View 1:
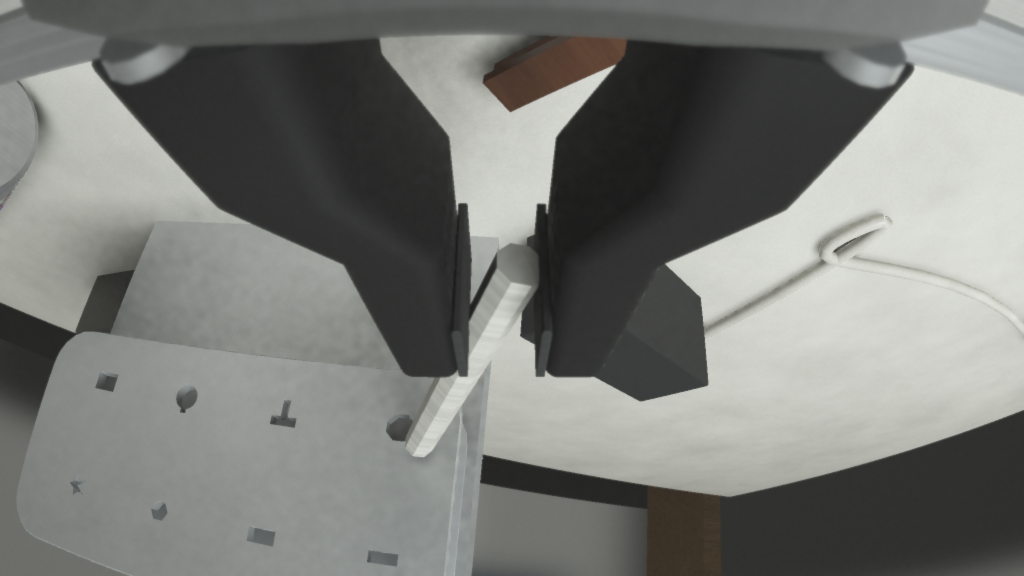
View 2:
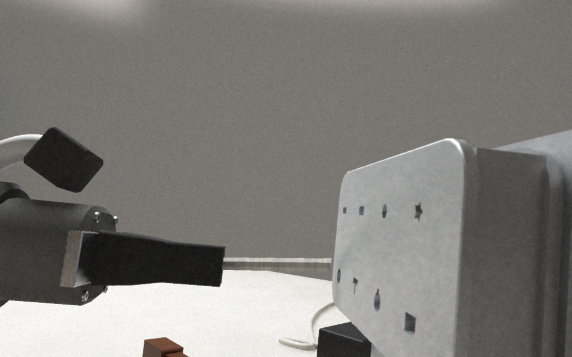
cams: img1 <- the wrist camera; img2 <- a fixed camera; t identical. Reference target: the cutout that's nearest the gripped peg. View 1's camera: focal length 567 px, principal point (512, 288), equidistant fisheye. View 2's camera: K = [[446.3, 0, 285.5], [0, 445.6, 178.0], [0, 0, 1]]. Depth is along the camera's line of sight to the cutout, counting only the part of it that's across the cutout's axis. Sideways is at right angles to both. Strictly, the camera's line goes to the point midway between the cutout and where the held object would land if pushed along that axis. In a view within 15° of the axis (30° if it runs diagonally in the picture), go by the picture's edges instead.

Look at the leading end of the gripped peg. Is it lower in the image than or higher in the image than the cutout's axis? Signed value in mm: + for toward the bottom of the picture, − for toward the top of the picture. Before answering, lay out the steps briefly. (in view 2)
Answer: Leading end at (331, 265), cutout at (338, 276)
Gap along the axis ≈ 2.9 mm
Pushed straight in, it lands at (337, 265)
Its miss has a component of 10.1 px toward the top of the picture
Scale that way ≈ 2.03 px/mm
Offset = 10.1 / 2.03 = 5.0 mm
So: -5.0

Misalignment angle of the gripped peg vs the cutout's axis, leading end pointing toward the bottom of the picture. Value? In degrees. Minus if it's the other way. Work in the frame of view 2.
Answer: -4

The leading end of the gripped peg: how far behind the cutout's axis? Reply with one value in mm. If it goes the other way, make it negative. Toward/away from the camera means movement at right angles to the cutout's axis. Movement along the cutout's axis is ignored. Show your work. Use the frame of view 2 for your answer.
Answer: View 2: leading end at (331, 265), cutout at (338, 276)
View 1: leading end at (418, 443), cutout at (400, 427)
Let g be the gap along the axis, d the offset away from view 2's camera, and s the offset downward in view 2
s ≈ -5.0 mm
In view 2 it looks 4.0 mm out along the axis: 0.97 g + 0.23 d = 4.0
In view 1 it looks 1.9 mm across the axis (right is positive): 0.86 d + 0.51 s = 1.9
Solving: g = 2.9 mm, d = 5.2 mm
So: +5.2

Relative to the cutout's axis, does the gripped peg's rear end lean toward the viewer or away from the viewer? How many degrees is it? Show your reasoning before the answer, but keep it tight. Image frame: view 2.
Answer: If it were straight, the gripped peg would be seen about 78° from end-on
It's seen about 96° from end-on
Its rear end leans 96 - 78 = 18° away from the viewer, so its leading end points toward the viewer
So: Away, 18°
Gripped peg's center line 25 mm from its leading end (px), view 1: (441, 404)
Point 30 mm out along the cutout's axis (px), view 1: (375, 384)
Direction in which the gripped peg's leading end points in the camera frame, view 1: [-0.32, 0.55, 0.77]
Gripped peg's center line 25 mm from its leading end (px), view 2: (283, 264)
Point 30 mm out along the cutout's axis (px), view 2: (278, 270)
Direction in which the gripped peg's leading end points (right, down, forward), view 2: [0.98, -0.02, -0.20]
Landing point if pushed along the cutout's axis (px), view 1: (420, 446)
